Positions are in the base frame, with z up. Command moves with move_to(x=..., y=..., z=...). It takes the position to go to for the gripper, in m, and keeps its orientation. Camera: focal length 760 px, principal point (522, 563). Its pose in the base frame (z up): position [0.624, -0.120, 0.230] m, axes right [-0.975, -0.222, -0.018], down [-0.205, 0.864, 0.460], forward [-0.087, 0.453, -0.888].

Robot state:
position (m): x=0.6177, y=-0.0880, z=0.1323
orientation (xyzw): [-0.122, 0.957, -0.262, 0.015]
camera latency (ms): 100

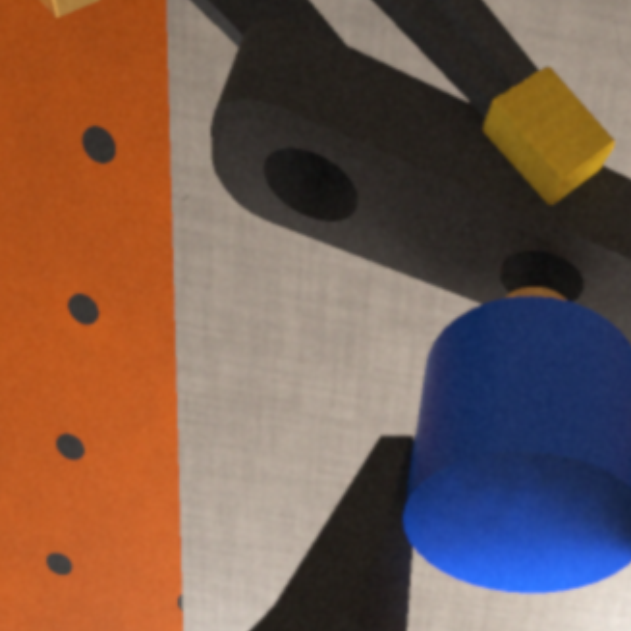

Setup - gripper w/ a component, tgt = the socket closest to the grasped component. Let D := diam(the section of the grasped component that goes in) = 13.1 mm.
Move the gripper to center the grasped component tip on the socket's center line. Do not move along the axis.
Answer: move_to(x=0.6178, y=-0.0862, z=0.1304)
